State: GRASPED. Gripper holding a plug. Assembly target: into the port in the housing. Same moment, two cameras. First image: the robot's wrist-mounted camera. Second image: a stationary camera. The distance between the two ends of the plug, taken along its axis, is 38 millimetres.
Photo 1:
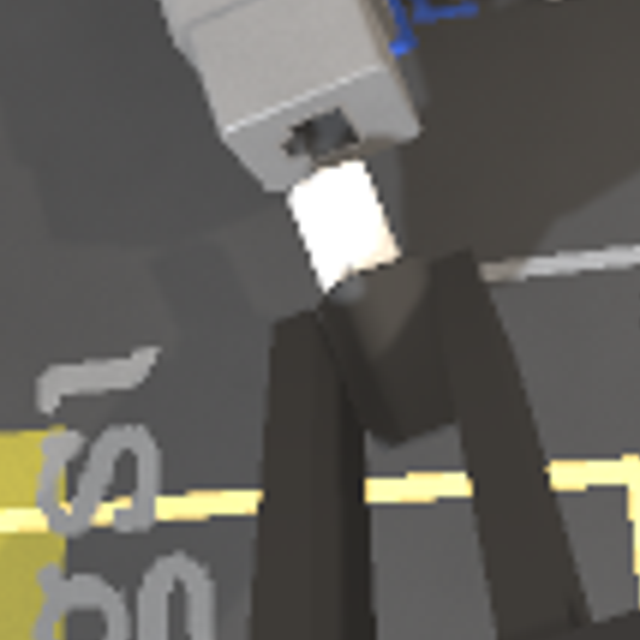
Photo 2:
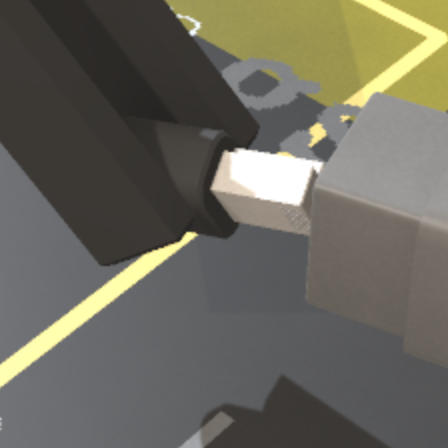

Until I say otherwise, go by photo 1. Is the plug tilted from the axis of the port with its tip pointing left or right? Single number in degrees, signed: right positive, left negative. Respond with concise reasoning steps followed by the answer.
Tip at (328, 179)
30 mm back along its center line: (407, 382)
If it were straight, that would be at (398, 378)
The difference has a component of 7.7 px right
At about 7.59 px/mm, that's 7.7 / 7.59 = 1.0 mm
Its rear end leans asin(1.0 / 30) = 2° that way, so its tip points left
Answer: -2

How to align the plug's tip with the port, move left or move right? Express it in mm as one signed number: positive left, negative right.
-1.7

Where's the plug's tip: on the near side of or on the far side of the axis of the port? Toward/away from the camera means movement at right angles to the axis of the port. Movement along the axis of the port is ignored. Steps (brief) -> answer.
Photo 1: tip at (328, 179), port at (325, 134)
Photo 2: tip at (318, 202), port at (339, 196)
Let g be the gap along the axis, d the offset away from photo 1's camera, and s the offset to the right in photo 1
s ≈ -1.7 mm
In photo 1 it looks 5.9 mm out along the axis: 0.9 g + 0.43 d = 5.9
In photo 2 it looks 2.8 mm out along the axis: 0.97 g - 0.19 d + 0.15 s = 2.8
Solving: g = 4.1 mm, d = 5.1 mm
Answer: far side

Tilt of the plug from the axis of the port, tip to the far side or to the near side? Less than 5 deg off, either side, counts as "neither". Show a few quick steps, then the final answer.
If it were straight, the plug would be seen about 66° from end-on
It's seen about 76° from end-on
Its rear end leans 76 - 66 = 10° to the far side, so its tip points to the near side
Answer: near side

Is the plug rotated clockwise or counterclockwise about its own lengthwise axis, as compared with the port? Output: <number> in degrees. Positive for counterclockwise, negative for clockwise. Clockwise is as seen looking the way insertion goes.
-26
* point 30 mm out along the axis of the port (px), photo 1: (396, 334)
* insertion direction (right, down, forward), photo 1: [-0.30, -0.88, 0.36]
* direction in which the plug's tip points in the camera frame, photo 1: [-0.35, -0.91, 0.19]
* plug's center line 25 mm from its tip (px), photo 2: (170, 176)
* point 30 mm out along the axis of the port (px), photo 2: (156, 136)
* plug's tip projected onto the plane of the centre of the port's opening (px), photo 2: (343, 210)
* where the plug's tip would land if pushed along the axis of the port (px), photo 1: (319, 153)

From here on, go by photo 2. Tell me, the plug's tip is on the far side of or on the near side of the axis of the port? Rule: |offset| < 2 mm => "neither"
far side

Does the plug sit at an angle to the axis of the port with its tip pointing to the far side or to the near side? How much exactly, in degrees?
near side, 7 deg

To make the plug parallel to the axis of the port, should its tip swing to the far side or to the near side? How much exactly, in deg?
far side, 7 deg
